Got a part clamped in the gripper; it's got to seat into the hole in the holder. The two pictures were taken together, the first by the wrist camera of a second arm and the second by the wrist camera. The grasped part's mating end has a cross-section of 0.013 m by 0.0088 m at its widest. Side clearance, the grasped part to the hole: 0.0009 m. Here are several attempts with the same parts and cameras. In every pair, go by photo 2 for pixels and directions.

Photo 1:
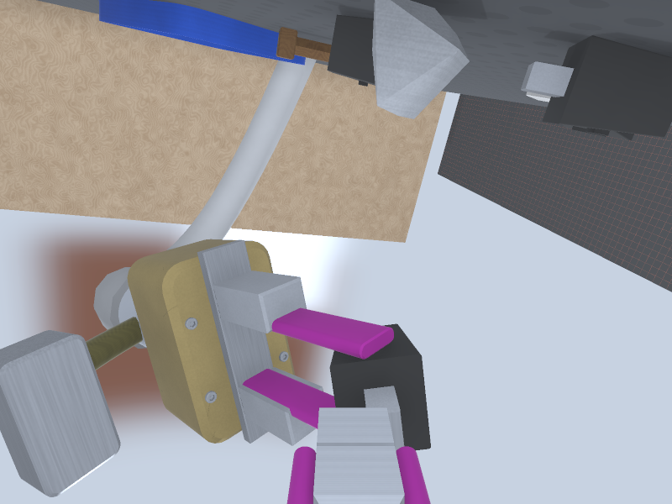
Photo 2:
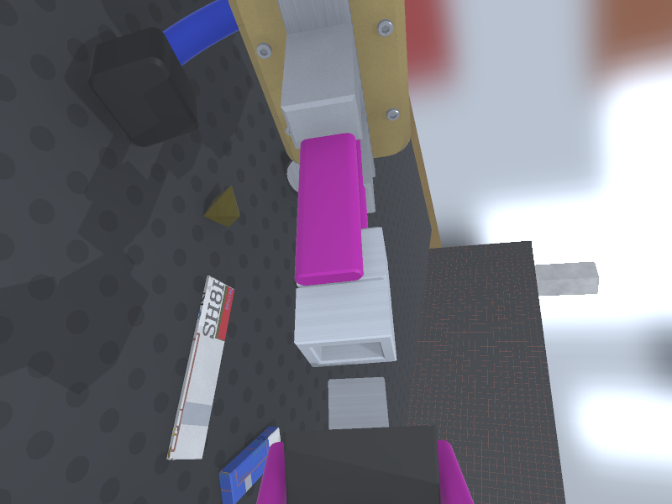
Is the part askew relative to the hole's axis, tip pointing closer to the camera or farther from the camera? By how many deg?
farther, 0.1 degrees

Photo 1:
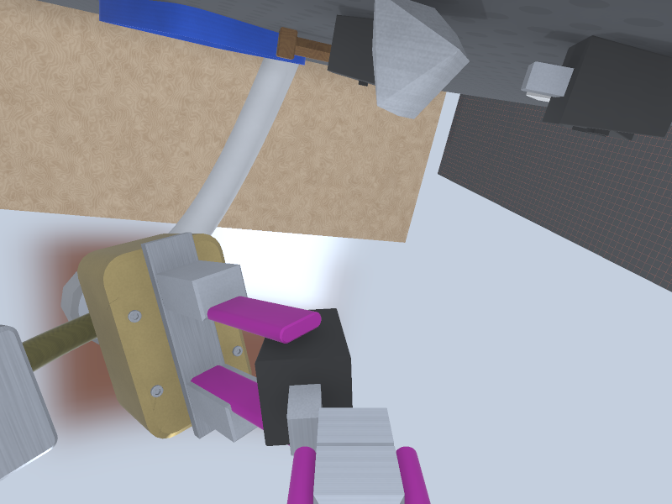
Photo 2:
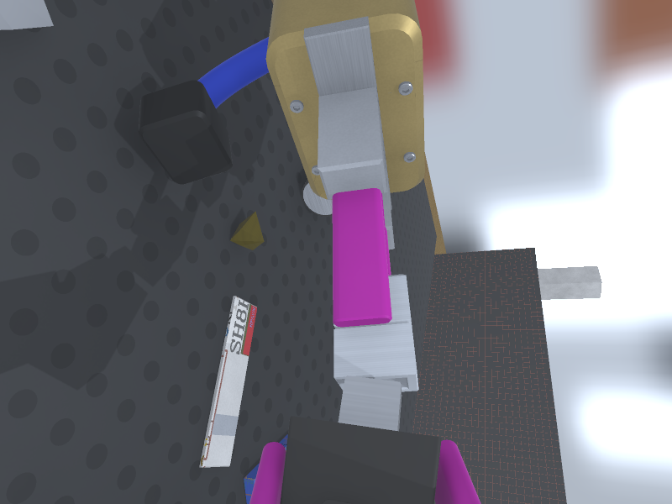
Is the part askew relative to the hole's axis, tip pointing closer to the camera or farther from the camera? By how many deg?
farther, 1.8 degrees

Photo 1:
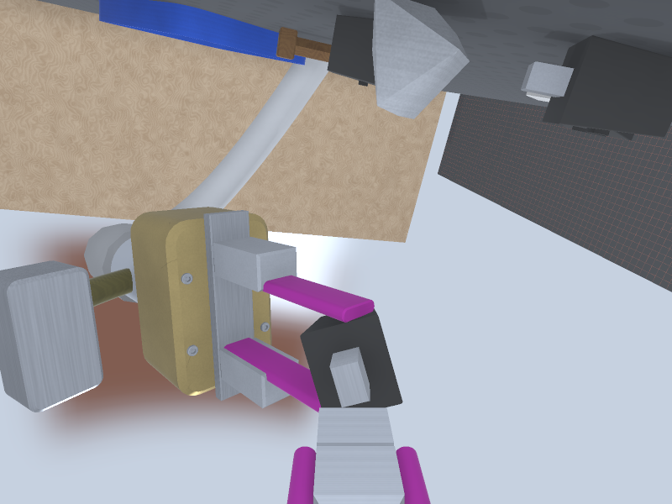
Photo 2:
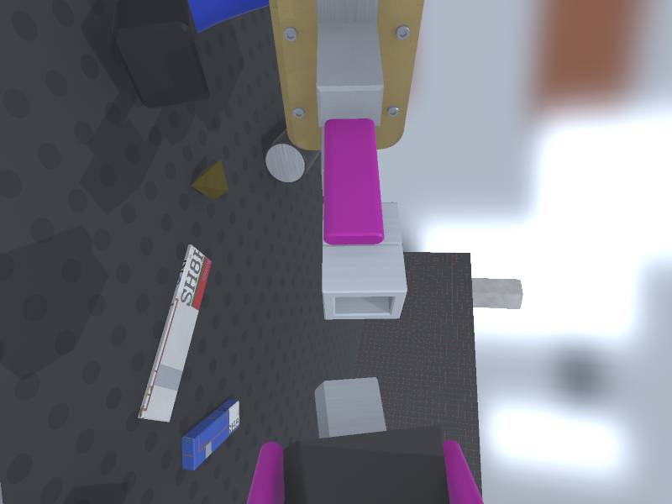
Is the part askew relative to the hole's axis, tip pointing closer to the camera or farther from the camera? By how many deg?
closer, 4.4 degrees

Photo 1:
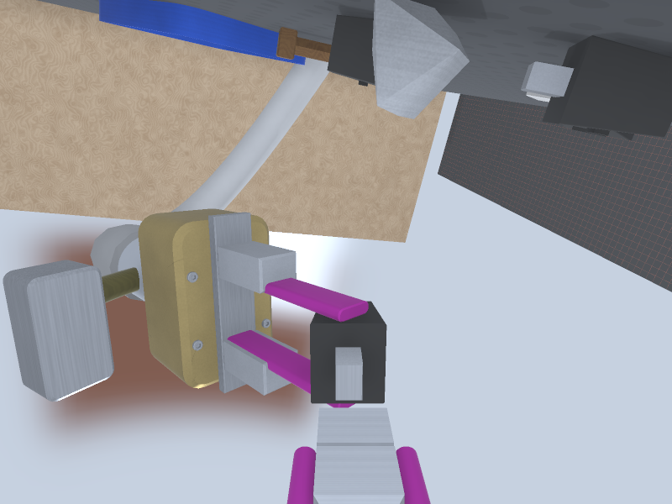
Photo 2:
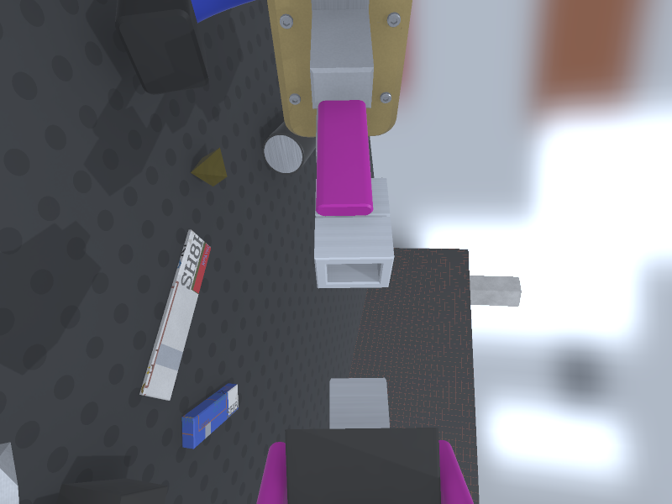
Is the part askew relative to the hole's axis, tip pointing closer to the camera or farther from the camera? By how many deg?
0.0 degrees

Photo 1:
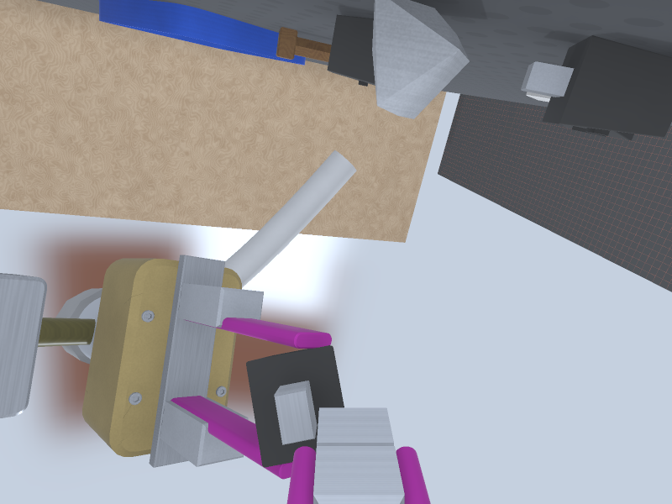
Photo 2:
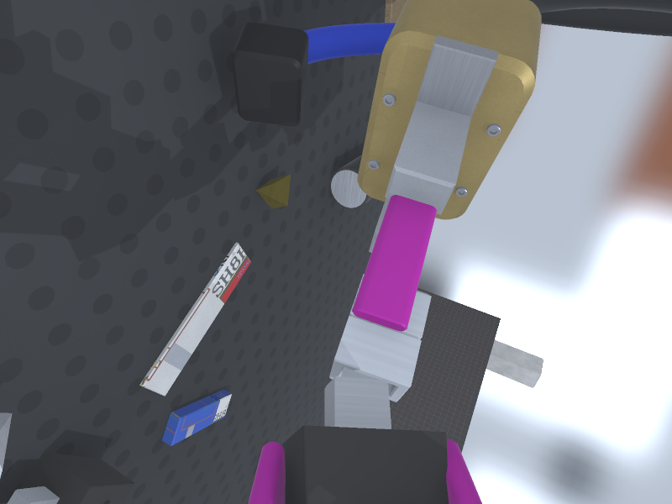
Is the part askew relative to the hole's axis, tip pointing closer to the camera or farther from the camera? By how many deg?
closer, 1.1 degrees

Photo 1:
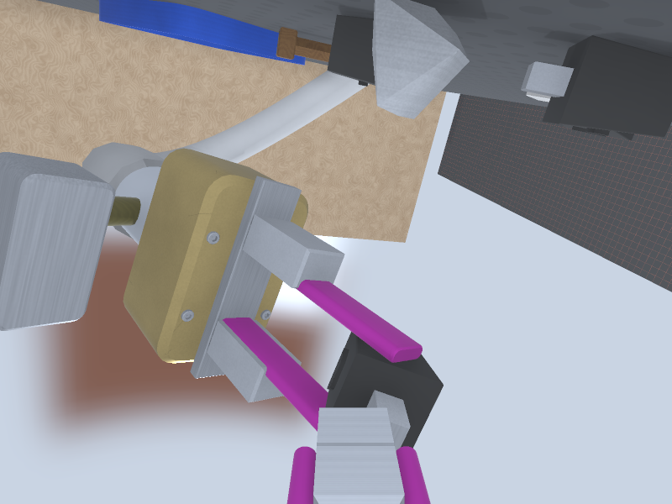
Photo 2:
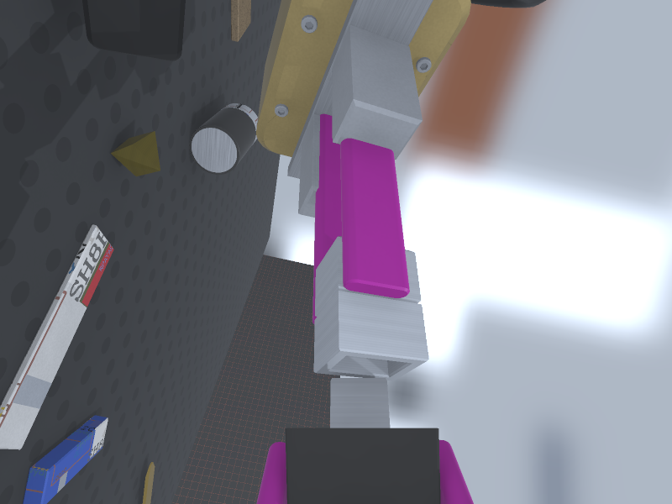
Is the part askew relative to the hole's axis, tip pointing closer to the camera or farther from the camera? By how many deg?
farther, 0.3 degrees
